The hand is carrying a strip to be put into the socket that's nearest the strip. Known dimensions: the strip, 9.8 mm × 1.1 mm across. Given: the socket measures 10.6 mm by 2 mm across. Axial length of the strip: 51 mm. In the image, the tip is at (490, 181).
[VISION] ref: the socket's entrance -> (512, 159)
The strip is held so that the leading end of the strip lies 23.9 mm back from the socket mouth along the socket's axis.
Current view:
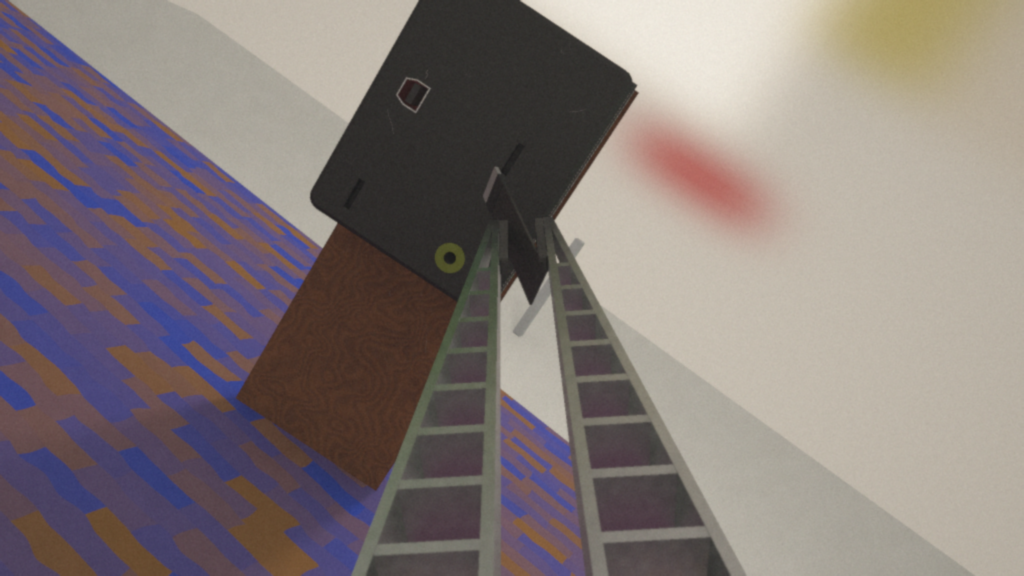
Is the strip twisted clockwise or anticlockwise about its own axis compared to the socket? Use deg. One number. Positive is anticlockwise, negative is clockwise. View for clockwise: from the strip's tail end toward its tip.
13.2

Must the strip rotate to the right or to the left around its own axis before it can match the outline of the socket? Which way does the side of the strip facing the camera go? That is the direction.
right

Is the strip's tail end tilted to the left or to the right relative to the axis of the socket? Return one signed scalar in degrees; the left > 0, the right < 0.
-20.0

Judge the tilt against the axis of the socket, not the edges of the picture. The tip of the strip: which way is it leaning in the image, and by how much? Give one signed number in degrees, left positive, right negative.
20.0°

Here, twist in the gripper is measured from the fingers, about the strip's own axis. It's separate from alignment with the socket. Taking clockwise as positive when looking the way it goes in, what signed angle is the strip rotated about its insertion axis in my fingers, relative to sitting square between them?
25.0°

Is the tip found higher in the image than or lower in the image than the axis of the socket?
lower

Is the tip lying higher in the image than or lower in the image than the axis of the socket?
lower

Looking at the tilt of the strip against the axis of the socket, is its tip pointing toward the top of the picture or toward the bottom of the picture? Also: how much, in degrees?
up, 26.8°

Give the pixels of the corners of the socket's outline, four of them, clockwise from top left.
(518, 143), (523, 146), (505, 175), (500, 172)

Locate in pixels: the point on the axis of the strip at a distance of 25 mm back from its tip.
(511, 228)

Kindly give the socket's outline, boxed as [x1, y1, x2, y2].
[500, 143, 523, 175]

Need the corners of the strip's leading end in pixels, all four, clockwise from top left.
(494, 166), (498, 167), (486, 196), (482, 196)

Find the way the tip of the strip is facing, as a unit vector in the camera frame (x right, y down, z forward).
[-0.24, -0.60, 0.76]

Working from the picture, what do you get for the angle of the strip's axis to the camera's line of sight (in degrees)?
31.9°

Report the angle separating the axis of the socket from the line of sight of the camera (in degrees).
6.9°

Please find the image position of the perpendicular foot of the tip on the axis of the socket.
(501, 160)

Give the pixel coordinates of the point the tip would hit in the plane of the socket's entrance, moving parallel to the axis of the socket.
(501, 179)
